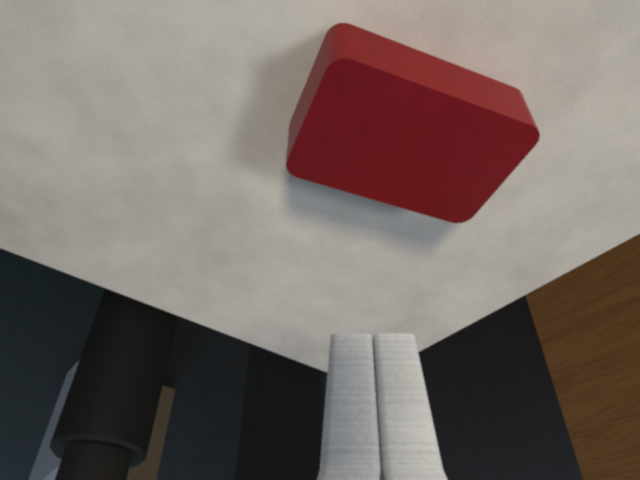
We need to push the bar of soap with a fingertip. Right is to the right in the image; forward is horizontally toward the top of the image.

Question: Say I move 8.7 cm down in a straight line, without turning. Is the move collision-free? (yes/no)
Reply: yes
